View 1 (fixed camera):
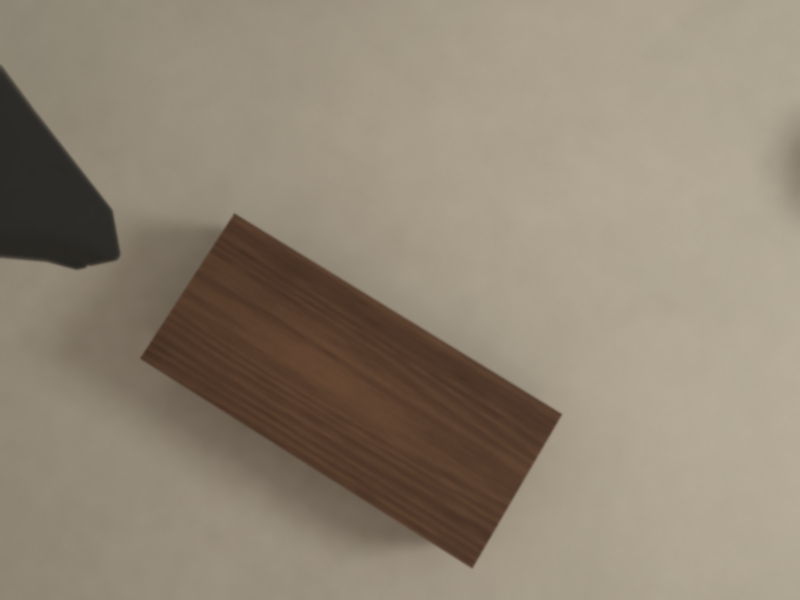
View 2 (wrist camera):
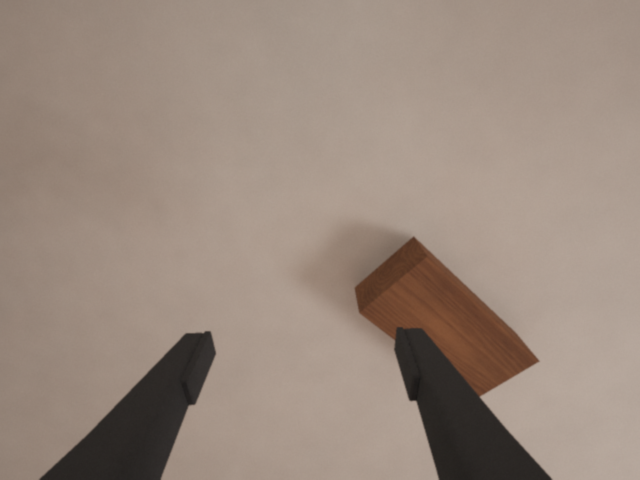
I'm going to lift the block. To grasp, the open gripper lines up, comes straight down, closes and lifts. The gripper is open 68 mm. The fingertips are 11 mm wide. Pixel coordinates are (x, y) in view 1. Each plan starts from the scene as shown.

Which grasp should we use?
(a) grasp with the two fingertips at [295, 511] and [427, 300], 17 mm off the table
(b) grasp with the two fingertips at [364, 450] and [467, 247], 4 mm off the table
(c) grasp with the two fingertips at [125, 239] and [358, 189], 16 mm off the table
(a)

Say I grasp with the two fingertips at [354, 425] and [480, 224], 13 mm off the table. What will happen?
A finger hits the block on the way in.

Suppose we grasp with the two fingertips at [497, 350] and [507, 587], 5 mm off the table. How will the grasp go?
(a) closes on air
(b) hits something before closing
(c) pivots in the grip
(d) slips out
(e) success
d
